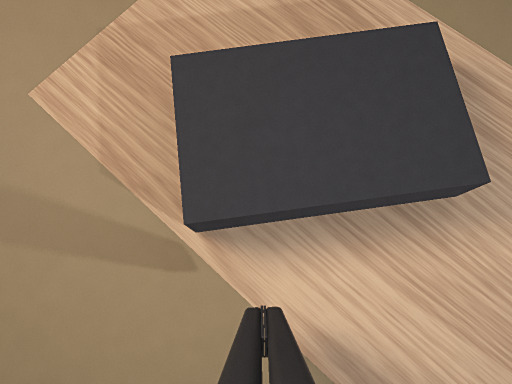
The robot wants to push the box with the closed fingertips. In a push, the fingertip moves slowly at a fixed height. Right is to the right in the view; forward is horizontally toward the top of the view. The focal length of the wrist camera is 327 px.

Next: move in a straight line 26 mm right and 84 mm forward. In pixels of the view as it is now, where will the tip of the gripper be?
(308, 159)

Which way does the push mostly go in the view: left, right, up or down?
up

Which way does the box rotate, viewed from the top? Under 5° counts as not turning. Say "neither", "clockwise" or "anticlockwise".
neither

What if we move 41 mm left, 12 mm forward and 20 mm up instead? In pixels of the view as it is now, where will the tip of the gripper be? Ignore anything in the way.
(174, 290)

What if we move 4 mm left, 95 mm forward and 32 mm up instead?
(254, 116)
